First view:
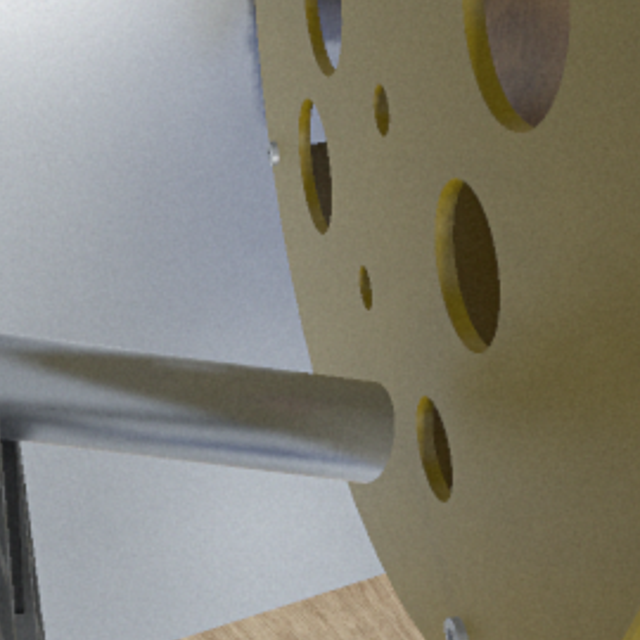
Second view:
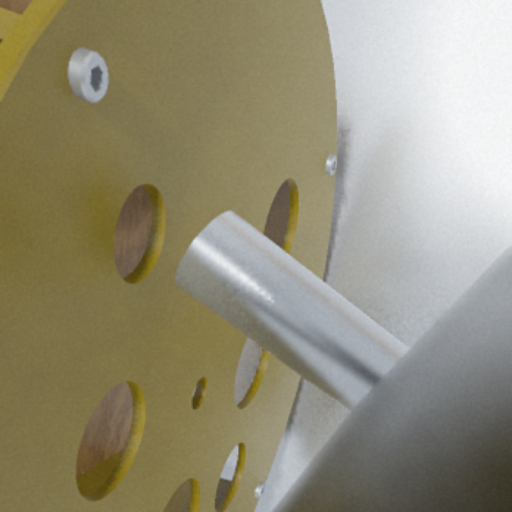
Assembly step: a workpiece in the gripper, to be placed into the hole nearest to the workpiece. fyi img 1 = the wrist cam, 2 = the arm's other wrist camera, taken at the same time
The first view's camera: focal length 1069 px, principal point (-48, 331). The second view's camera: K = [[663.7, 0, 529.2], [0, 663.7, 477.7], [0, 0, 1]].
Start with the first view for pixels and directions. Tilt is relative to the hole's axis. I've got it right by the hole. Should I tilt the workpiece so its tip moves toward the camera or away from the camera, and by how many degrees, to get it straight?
Tip toward the camera, 16°
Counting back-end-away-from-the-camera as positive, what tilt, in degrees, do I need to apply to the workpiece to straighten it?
16 degrees
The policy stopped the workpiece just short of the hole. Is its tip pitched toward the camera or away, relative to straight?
Its tip is pitched away from the camera.
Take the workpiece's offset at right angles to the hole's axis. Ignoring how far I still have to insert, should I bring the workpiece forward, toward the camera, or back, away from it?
I should bring it forward.
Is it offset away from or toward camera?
Away
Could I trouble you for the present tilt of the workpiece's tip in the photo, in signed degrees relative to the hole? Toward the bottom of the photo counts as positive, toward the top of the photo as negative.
+13°
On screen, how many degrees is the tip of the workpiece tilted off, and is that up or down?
13°, down
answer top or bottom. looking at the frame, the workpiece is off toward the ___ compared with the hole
top
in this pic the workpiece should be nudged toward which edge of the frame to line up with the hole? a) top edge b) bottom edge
b
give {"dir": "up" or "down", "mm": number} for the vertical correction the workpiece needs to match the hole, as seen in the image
{"dir": "down", "mm": 3.5}
